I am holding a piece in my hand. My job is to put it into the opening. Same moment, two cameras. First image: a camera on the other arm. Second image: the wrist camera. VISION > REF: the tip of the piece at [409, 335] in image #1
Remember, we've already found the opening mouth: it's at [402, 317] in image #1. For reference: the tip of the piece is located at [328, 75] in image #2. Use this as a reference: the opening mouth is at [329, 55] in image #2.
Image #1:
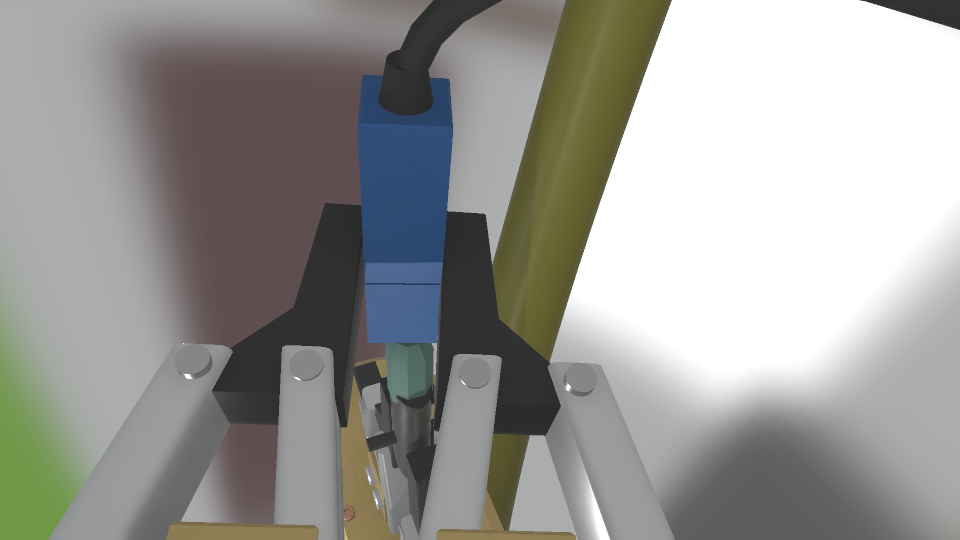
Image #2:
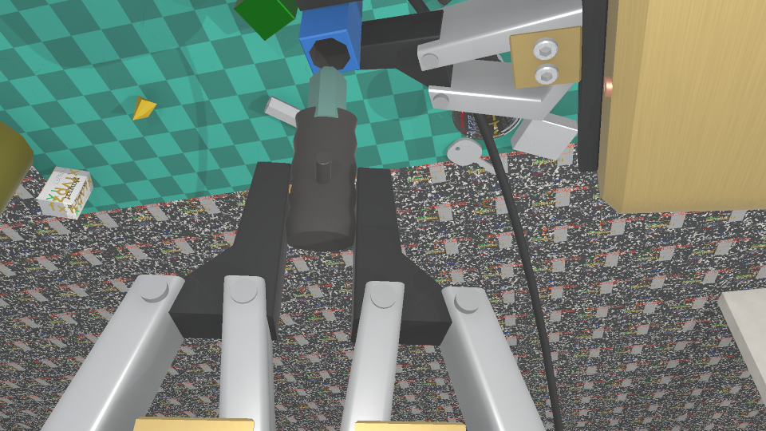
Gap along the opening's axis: 6.0 mm
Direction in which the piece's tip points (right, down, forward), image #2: [-0.02, -0.82, 0.57]

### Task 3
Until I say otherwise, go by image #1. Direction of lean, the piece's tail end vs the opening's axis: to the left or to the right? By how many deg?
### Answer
2° right

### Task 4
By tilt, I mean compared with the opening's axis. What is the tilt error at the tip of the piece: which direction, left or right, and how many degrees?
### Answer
Left, 2°

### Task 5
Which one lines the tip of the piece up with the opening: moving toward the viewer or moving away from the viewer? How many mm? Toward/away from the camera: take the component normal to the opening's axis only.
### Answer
0.3 mm toward

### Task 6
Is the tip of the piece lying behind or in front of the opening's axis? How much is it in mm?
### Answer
0.3 mm behind
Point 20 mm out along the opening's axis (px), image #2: [324, 109]

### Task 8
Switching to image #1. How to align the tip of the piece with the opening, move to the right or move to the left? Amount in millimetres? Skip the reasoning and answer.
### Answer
1.3 mm left

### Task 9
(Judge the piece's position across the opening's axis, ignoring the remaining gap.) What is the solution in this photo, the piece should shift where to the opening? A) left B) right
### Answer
A
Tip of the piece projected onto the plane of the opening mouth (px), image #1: [409, 316]
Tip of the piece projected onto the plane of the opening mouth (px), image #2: [330, 59]

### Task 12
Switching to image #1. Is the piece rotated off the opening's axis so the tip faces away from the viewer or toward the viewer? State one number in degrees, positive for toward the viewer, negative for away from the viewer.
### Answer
-1
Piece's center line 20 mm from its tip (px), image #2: [325, 134]
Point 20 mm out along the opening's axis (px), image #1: [401, 376]
